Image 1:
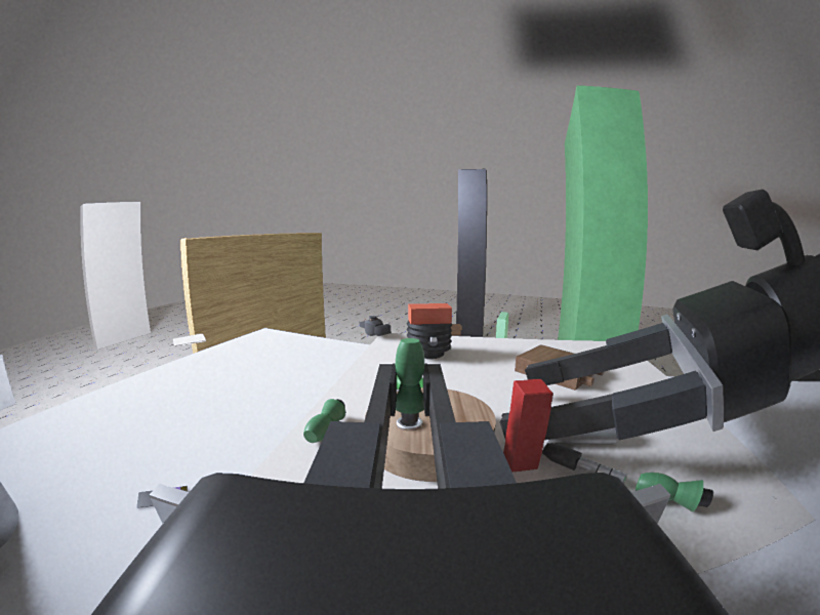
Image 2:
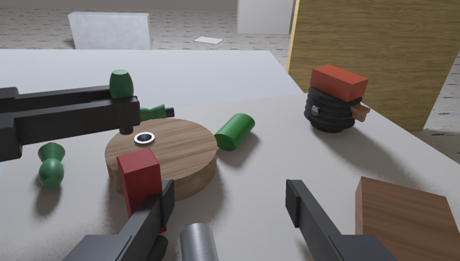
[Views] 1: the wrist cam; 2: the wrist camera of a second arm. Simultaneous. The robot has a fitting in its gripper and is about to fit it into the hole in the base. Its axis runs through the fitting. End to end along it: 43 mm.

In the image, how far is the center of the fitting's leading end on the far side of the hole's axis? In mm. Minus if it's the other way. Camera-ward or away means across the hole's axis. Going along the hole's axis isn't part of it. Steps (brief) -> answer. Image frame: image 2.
Image 2: leading end at (126, 131), hole at (144, 137)
Image 1: leading end at (410, 419), hole at (409, 421)
Let g be the gap along the axis, d the offset away from image 2's camera, and s the offset to the right in image 2
s ≈ -11.3 mm
In image 2 it looks 5.4 mm out along the axis: 0.84 g + 0.54 d + 0.02 s = 5.4
In image 1 it looks 0.1 mm across the axis (right is positive): -0.99 d + 0.17 s = 0.1
Solving: g = 8.0 mm, d = -2.0 mm
Answer: -2.0
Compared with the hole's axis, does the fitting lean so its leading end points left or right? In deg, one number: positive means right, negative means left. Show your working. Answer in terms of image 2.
Leading end at (126, 131)
30 mm back along its center line: (122, 91)
If it were straight, that would be at (119, 91)
The difference has a component of 2.4 px right
At about 1.67 px/mm, that's 2.4 / 1.67 = 1.4 mm
Its top leans asin(1.4 / 30) = 3° that way, so its leading end points left
Answer: -3
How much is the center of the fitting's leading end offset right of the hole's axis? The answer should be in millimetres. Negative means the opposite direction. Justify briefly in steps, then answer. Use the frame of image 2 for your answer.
Leading end at (126, 131), hole at (144, 137)
Gap along the axis ≈ 8.0 mm
Pushed straight in, it lands at (128, 141)
Its miss has a component of 16.6 px left
Scale that way ≈ 1.48 px/mm
Offset = 16.6 / 1.48 = 11.2 mm
Answer: -11.2
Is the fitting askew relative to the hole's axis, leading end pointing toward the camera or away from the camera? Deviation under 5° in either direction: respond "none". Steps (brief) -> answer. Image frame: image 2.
Leading end at (126, 131)
30 mm back along its center line: (122, 91)
If it were straight, that would be at (119, 91)
The difference has a component of 0.2 px away from the camera
At about 0.64 px/mm, that's 0.2 / 0.64 = 0.3 mm
Its top leans asin(0.3 / 30) = 1° that way, so its leading end points toward the camera
Answer: none
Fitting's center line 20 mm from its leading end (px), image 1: (410, 384)
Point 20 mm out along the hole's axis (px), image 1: (409, 389)
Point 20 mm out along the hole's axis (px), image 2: (141, 113)
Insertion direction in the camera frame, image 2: [-0.04, 0.85, 0.53]
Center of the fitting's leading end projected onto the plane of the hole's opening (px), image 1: (409, 432)
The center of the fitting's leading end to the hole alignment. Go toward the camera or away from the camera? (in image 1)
Away
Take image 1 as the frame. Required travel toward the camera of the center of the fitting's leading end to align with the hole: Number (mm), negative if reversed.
-11.4
